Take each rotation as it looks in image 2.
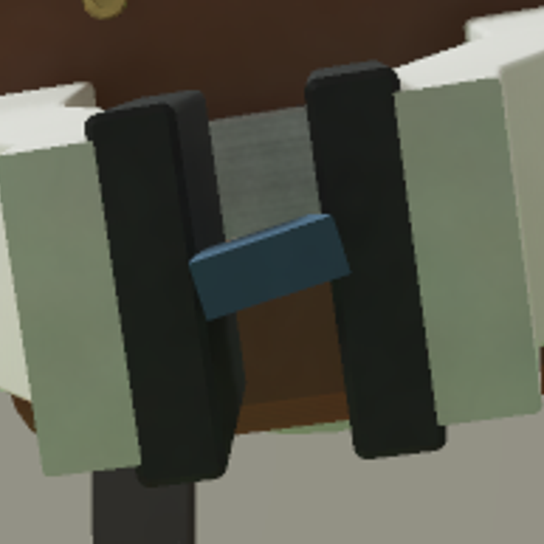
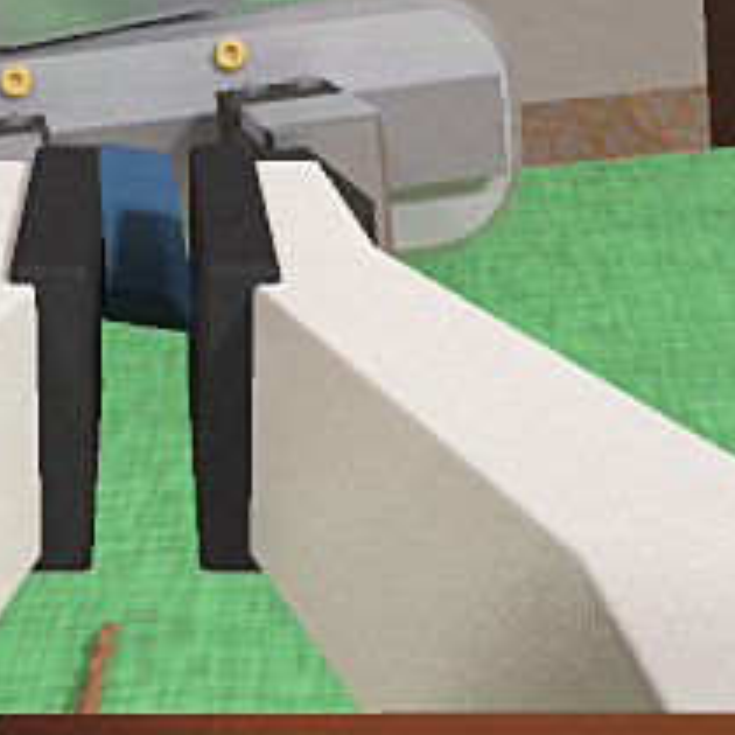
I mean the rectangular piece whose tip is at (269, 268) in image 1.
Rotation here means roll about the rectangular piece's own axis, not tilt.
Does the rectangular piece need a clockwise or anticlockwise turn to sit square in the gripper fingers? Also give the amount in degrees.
10.1° anticlockwise
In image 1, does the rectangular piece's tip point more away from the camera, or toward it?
Toward
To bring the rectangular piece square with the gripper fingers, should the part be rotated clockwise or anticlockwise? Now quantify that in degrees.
10.1° anticlockwise
